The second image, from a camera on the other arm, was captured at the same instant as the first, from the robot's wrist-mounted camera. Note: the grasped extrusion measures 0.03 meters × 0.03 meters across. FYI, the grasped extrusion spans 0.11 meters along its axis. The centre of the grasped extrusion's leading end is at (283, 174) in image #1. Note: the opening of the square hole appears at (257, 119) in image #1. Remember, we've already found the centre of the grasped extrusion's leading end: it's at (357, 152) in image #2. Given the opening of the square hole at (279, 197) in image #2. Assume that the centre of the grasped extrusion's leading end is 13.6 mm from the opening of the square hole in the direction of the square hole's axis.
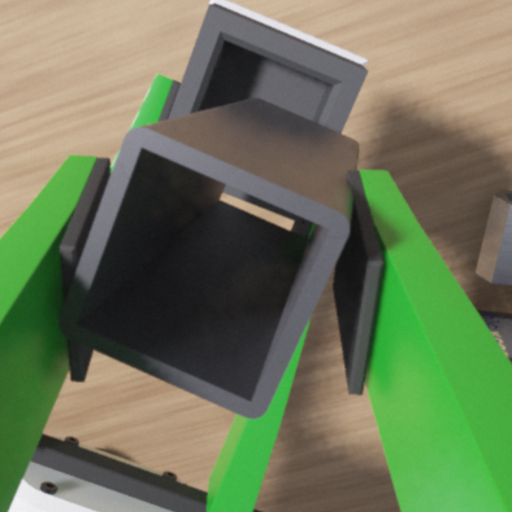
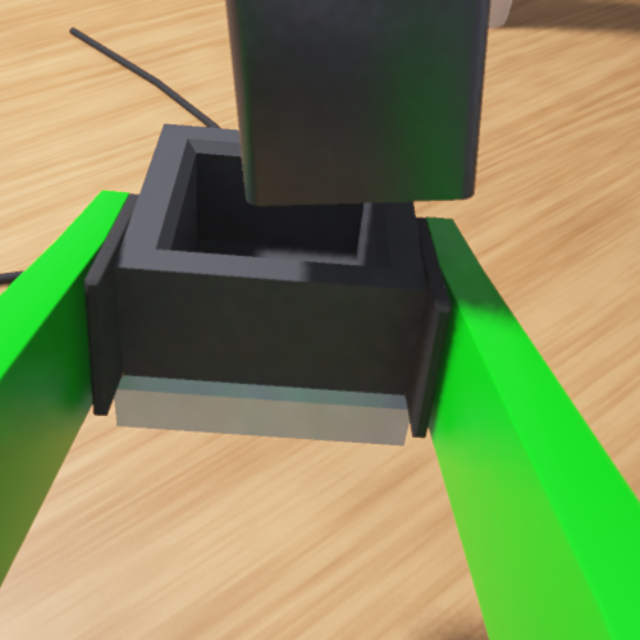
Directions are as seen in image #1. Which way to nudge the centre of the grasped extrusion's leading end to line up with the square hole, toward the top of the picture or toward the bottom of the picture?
Up

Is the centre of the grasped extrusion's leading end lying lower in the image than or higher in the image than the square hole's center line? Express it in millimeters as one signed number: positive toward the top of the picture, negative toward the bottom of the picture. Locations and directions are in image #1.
-12

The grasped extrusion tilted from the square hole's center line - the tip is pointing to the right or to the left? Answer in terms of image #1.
Right

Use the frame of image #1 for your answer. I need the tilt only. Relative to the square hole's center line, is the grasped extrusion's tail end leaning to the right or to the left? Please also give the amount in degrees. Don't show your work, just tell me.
Left, 6 degrees

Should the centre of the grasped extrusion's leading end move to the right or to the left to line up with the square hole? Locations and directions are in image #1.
Left

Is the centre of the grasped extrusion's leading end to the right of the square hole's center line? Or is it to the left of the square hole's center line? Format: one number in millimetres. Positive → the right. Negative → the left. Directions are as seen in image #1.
7

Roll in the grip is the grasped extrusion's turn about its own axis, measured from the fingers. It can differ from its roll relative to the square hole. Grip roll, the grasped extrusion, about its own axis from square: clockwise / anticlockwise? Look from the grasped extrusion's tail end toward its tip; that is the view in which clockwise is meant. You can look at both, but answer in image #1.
Clockwise

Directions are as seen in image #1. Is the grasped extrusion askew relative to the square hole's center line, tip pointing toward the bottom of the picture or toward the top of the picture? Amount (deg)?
Down, 5 degrees
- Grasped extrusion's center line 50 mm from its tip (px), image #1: (258, 205)
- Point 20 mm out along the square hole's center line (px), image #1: (255, 131)
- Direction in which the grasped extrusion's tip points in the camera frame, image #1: [0.14, -0.27, 0.95]
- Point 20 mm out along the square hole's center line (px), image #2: (287, 78)
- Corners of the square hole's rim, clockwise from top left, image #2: (196, 143), (370, 158), (378, 260), (169, 243)
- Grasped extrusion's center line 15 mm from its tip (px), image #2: (356, 47)
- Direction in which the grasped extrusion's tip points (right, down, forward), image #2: [0.04, 0.80, 0.60]
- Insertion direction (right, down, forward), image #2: [-0.09, 0.76, 0.64]
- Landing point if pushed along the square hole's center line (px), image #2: (347, 231)
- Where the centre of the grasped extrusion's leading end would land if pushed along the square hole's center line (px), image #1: (283, 163)

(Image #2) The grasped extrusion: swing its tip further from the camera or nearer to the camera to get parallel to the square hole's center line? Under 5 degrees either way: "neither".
neither
